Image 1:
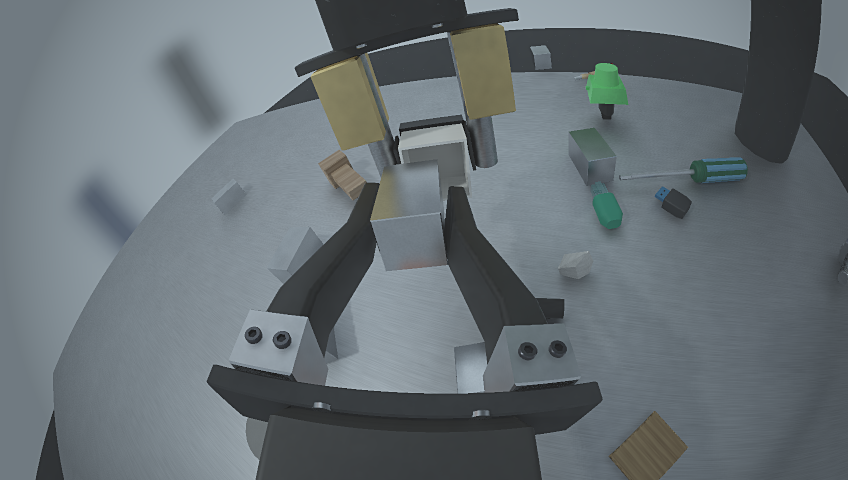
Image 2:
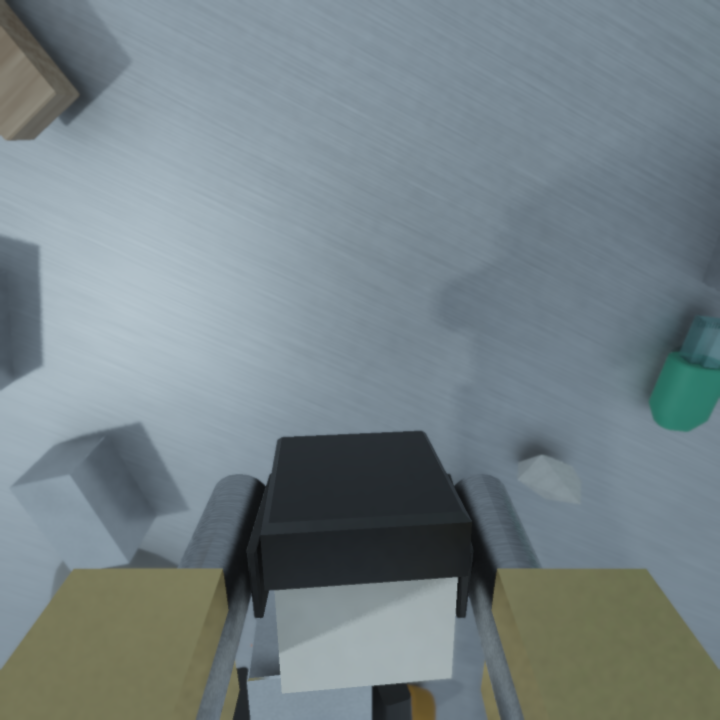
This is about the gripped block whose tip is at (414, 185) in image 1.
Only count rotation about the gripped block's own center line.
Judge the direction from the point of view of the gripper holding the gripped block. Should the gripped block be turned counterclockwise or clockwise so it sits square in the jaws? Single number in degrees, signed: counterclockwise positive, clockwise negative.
-11
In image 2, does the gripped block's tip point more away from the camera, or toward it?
toward
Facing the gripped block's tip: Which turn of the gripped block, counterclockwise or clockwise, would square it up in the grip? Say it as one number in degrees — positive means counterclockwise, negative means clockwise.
11
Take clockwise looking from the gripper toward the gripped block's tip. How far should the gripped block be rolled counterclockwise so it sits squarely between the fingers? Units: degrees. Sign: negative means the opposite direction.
-11
